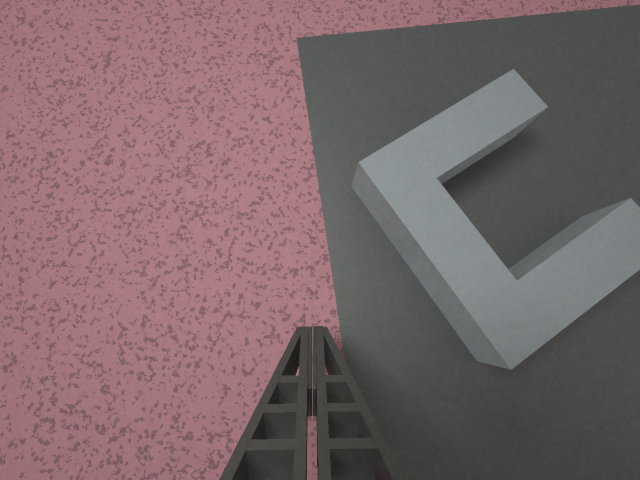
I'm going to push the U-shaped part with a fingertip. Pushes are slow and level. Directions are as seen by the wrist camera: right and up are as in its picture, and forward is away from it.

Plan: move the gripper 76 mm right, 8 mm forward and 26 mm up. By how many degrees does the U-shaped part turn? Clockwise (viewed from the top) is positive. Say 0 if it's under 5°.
-17
